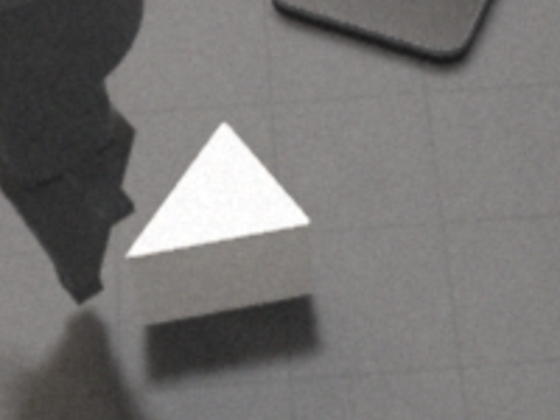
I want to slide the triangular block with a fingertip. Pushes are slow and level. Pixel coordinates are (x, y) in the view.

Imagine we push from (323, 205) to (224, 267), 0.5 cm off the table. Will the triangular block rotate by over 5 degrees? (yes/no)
no
